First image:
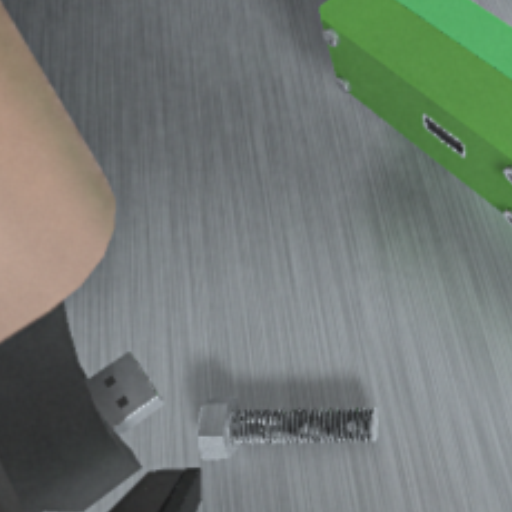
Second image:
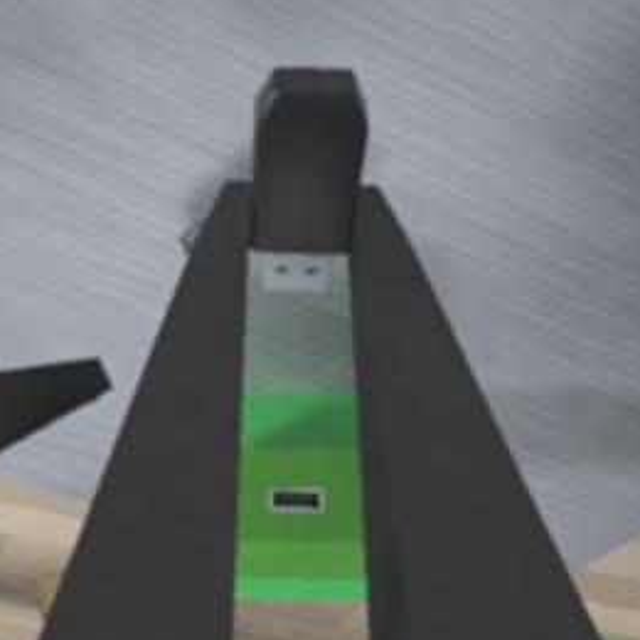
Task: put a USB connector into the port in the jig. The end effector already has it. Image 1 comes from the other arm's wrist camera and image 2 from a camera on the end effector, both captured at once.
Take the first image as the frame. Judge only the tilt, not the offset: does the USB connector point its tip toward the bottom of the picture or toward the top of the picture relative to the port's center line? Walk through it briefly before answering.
Tip at (147, 377)
10 mm back along its center line: (99, 410)
If it were straight, that would be at (102, 415)
The difference has a component of 6.0 px toward the top of the picture
At about 5.26 px/mm, that's 6.0 / 5.26 = 1.1 mm
Its tail end leans asin(1.1 / 10) = 6° that way, so its tip points toward the bottom of the picture
So: down
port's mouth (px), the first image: (444, 135)
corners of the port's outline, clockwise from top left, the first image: (424, 115), (462, 144), (463, 155), (426, 127)
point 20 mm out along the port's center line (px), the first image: (382, 189)
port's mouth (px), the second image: (296, 499)
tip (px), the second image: (294, 282)
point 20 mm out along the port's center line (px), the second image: (293, 455)
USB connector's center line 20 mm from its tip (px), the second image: (302, 203)
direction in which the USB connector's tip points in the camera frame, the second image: [0.01, 0.70, 0.72]
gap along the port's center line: 81.0 mm
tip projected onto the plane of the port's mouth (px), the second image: (304, 508)
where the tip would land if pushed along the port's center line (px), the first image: (437, 125)
